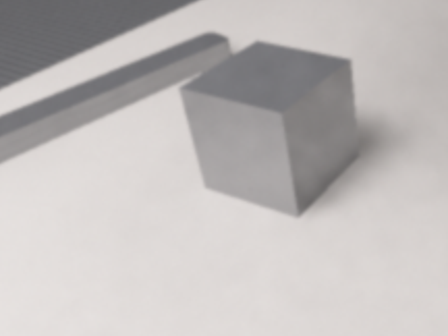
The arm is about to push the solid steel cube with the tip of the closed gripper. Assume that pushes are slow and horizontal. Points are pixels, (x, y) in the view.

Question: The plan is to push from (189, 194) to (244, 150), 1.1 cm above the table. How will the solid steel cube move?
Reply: It slides, and turns clockwise by about 20° (seen from above).
